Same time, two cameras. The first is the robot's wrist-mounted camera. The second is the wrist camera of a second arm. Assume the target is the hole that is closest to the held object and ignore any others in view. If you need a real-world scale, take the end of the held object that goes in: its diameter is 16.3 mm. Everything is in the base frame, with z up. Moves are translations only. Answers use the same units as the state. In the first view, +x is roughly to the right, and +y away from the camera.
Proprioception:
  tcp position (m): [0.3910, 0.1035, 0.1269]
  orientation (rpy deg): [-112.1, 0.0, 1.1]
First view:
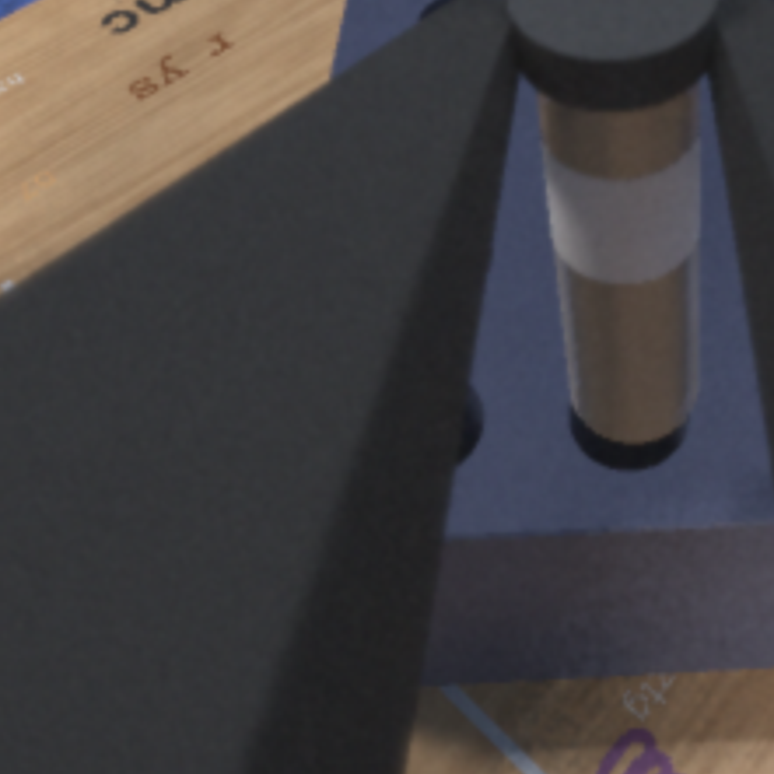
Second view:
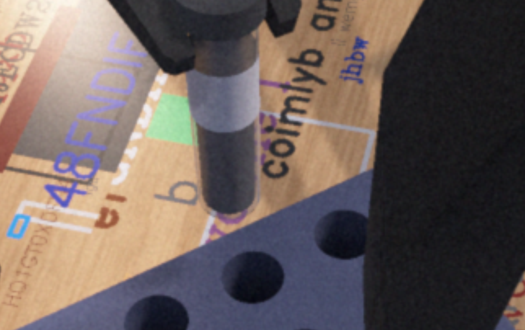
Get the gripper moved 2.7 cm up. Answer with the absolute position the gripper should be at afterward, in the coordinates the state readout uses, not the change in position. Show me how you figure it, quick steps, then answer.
Now at [0.3910, 0.1035, 0.1269]
Move by [0.0000, 0.0000, 0.0270]
x: 0.3910 + 0.0000 = 0.3910
y: 0.1035 + 0.0000 = 0.1035
z: 0.1269 + 0.0270 = 0.1539
Answer: [0.3910, 0.1035, 0.1539]

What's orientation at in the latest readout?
[-112.1, 0.0, 1.1]

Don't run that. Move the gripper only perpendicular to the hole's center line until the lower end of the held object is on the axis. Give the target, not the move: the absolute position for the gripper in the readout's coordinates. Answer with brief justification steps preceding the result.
Now at [0.3910, 0.1035, 0.1269]
Move by [-0.0006, 0.0103, 0.0000]
x: 0.3910 - 0.0006 = 0.3904
y: 0.1035 + 0.0103 = 0.1138
z: 0.1269 + 0.0000 = 0.1269
Answer: [0.3904, 0.1138, 0.1269]
